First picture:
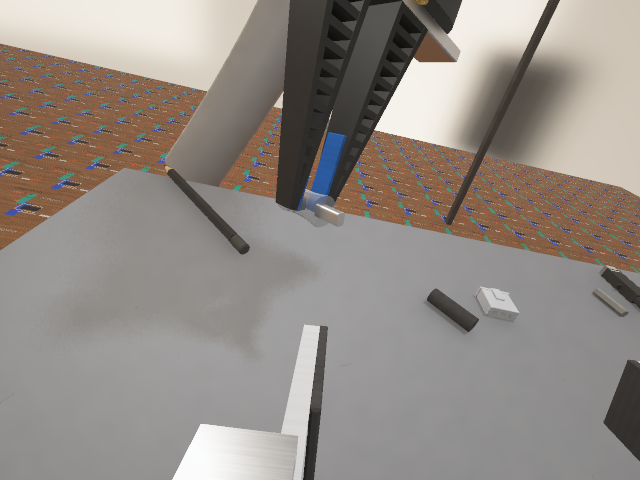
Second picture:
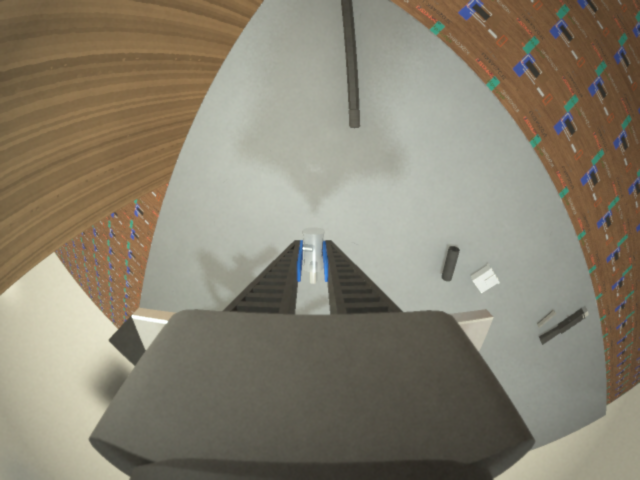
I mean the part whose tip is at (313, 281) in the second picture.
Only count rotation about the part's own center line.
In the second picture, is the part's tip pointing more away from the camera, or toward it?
Away
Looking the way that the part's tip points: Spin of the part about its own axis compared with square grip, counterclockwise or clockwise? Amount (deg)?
17° clockwise
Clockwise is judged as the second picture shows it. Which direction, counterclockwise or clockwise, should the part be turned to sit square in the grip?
Counterclockwise
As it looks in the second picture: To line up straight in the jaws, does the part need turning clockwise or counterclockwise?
Counterclockwise
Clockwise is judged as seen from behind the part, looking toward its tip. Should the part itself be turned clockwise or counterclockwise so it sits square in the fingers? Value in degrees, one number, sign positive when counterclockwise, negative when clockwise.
17
